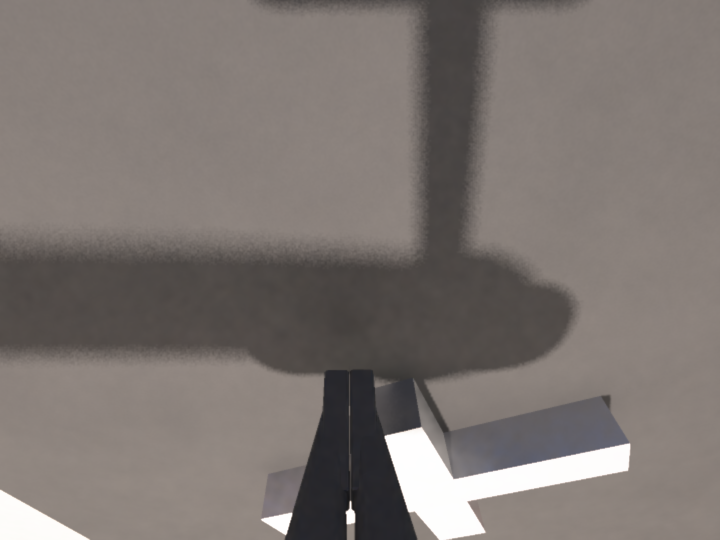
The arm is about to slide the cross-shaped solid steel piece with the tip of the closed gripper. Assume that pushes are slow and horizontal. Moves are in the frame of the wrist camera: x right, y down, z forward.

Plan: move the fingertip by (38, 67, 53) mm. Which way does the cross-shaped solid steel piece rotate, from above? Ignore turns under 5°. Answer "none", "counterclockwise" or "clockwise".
none

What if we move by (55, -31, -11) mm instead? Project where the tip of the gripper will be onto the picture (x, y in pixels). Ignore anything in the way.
(526, 292)

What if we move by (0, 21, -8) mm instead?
(348, 454)

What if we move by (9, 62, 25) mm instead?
(372, 514)
